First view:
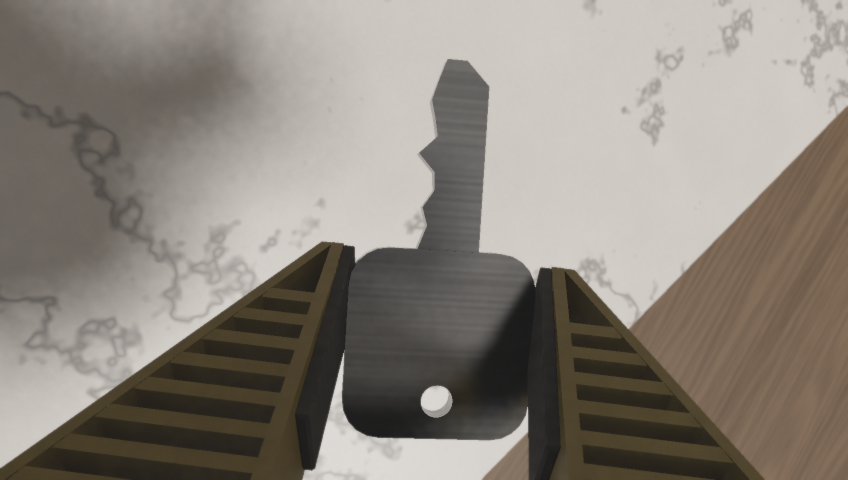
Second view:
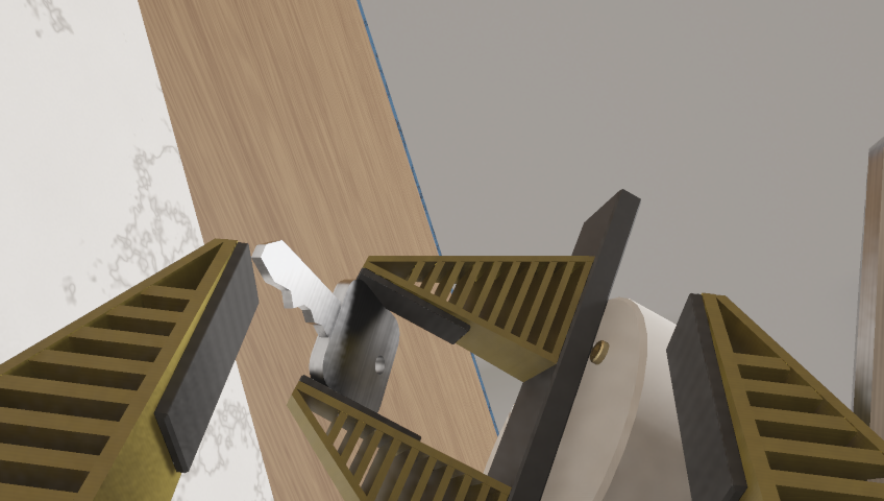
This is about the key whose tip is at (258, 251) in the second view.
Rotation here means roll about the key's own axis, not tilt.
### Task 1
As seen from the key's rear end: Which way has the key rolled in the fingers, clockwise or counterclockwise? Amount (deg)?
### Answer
Clockwise, 10°
